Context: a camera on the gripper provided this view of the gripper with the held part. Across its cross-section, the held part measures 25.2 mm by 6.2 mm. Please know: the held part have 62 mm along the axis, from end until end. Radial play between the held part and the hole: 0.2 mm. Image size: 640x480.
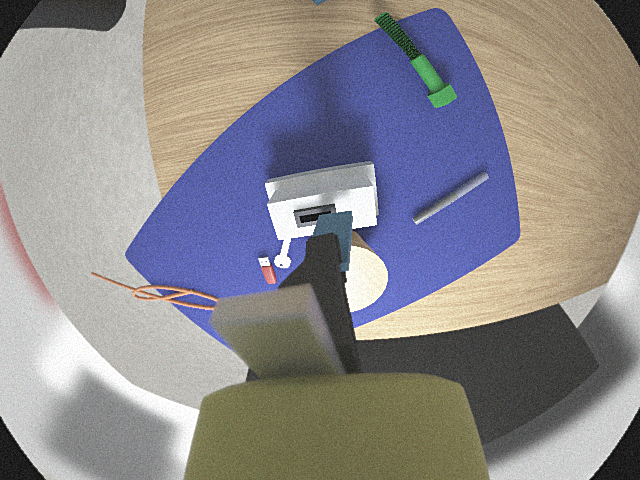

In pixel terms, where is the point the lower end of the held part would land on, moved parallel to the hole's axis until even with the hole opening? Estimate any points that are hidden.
(335, 212)
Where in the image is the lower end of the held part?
(336, 216)
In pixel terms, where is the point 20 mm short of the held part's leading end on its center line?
(333, 229)
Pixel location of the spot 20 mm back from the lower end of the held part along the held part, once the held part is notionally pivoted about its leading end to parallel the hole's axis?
(337, 228)
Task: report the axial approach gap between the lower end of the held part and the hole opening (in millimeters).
6.6 mm
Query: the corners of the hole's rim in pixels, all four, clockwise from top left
(299, 216), (330, 210), (332, 218), (300, 223)
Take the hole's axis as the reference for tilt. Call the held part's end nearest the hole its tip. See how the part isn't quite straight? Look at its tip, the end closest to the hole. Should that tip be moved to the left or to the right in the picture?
Left
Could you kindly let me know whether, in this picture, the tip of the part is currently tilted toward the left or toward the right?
The tip is tilted toward the right.
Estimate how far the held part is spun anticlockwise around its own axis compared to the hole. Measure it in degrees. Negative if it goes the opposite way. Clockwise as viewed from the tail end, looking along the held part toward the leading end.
+3
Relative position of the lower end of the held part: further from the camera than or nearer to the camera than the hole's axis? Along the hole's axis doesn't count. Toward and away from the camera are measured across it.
Nearer
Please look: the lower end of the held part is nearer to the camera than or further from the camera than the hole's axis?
Nearer
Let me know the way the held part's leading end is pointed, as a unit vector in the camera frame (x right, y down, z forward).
[0.16, -0.53, 0.83]
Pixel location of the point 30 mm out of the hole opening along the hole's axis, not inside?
(313, 236)
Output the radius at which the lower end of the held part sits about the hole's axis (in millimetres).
16.4 mm
